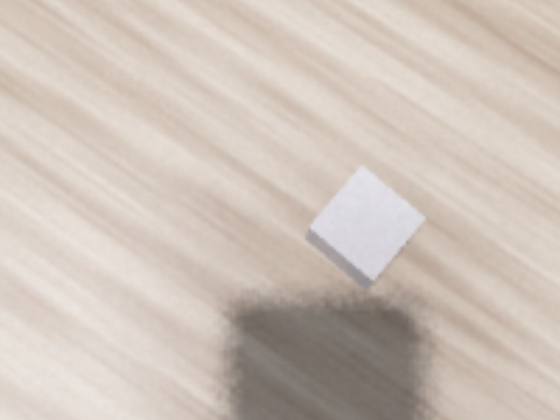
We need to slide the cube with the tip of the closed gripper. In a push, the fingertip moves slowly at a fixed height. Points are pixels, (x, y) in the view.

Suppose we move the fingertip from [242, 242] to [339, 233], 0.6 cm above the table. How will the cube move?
It slides along with almost no turn.
